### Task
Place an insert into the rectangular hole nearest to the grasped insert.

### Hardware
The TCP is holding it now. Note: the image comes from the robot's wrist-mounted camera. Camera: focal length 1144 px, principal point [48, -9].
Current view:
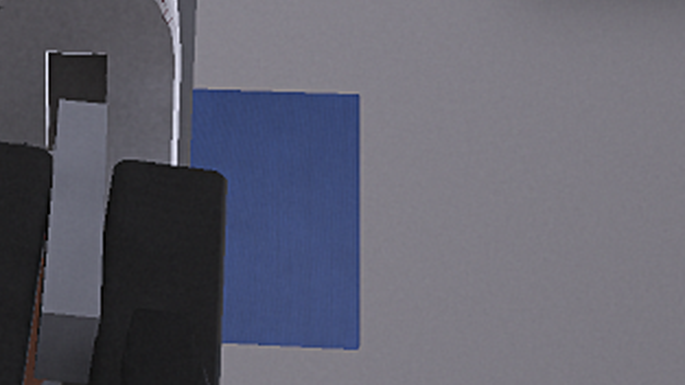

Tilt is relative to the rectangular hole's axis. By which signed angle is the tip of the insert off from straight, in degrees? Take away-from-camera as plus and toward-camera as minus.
-21°
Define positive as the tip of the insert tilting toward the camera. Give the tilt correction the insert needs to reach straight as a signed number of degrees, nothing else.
-21
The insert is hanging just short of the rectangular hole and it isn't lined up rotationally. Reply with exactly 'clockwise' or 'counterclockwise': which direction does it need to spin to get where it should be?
counterclockwise
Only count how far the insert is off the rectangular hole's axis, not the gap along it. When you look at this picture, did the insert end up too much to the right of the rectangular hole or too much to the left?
right
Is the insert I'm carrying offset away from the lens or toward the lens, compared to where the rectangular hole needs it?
It's offset away from the lens.
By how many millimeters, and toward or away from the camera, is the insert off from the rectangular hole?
1 mm away from the camera.
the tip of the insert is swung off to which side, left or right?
left
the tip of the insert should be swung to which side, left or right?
right
